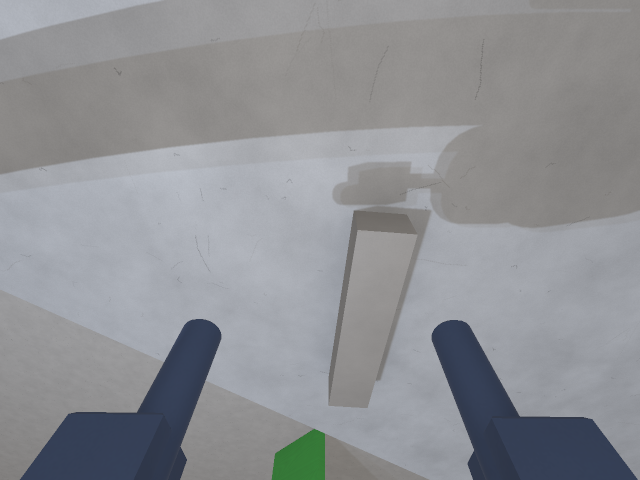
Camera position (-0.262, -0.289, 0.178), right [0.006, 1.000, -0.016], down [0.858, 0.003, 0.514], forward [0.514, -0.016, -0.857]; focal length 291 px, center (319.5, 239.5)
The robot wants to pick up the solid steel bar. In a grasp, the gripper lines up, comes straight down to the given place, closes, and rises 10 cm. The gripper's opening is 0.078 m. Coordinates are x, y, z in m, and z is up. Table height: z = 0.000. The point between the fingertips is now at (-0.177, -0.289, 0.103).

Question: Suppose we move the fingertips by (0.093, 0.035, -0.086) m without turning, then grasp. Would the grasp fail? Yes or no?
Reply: No
